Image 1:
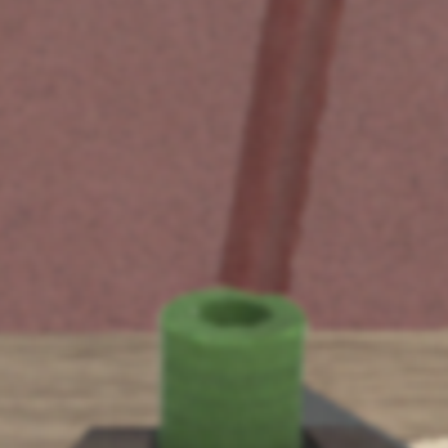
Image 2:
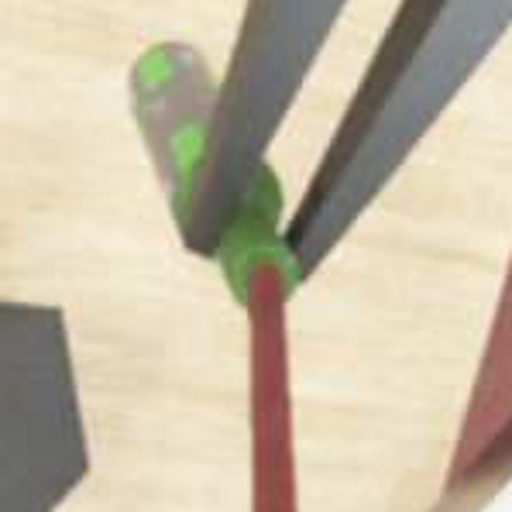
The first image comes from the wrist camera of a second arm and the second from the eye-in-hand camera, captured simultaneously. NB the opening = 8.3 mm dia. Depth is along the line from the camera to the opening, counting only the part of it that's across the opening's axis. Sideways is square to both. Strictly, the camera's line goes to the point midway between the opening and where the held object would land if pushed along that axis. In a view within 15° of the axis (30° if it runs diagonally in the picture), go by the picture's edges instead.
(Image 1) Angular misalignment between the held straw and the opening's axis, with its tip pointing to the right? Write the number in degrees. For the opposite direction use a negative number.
-8
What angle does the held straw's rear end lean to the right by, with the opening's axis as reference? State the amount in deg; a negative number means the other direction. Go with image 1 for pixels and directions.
8
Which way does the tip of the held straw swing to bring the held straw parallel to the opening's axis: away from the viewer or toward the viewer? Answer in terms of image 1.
away
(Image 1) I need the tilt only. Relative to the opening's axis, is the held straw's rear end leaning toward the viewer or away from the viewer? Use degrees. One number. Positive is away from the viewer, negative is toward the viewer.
9
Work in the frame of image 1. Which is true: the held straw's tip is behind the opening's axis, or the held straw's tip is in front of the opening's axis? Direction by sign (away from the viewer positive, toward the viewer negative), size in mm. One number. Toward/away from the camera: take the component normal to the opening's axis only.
-2.1
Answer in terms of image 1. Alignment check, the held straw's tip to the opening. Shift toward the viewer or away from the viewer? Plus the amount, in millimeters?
away, 2.1 mm
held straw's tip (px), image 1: [252, 286]
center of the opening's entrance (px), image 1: [233, 312]
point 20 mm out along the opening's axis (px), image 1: [239, 123]
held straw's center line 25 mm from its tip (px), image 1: [298, 36]
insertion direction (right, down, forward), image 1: [0.00, 0.90, 0.43]
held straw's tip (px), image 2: [265, 278]
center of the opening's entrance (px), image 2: [264, 282]
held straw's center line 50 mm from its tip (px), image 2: [271, 424]
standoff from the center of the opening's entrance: 3.7 mm
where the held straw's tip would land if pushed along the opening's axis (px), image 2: [261, 270]
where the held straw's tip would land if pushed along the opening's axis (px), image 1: [251, 320]
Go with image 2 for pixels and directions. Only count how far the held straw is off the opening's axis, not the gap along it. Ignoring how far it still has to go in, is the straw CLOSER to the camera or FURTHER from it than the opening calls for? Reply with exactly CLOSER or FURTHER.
CLOSER
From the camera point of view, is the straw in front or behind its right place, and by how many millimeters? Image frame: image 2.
In front, 2.8 mm
